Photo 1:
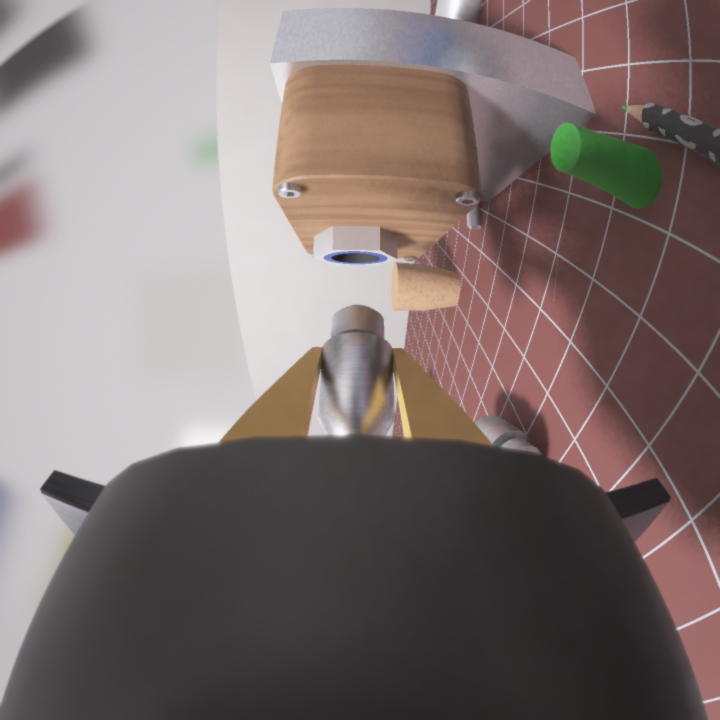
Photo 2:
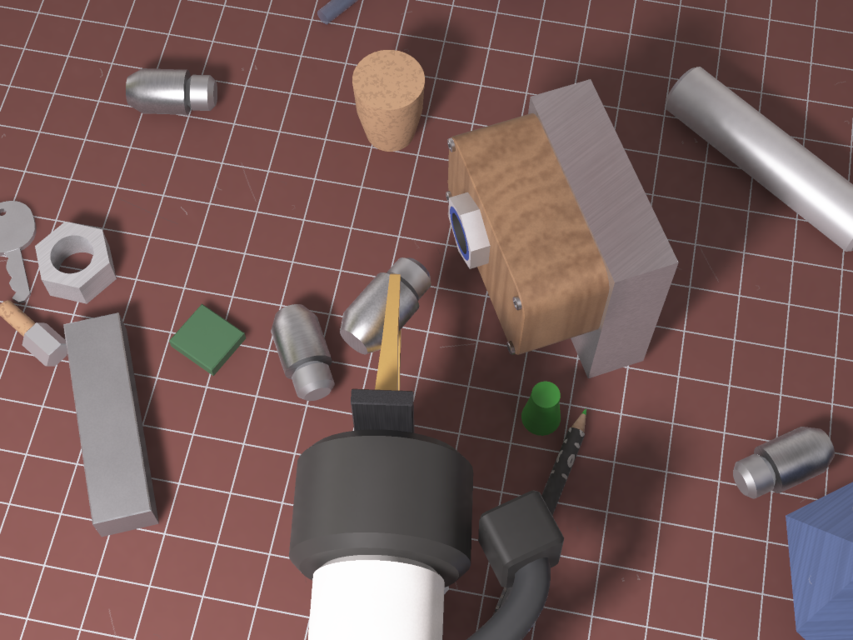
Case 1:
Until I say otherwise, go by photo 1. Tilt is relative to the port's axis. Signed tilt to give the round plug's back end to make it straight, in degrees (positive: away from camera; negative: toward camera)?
+33°

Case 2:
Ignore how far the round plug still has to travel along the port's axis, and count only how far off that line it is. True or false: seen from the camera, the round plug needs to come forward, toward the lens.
False

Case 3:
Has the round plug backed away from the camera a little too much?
No

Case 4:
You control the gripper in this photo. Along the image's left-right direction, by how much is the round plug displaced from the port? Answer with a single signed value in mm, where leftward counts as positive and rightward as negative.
-1 mm
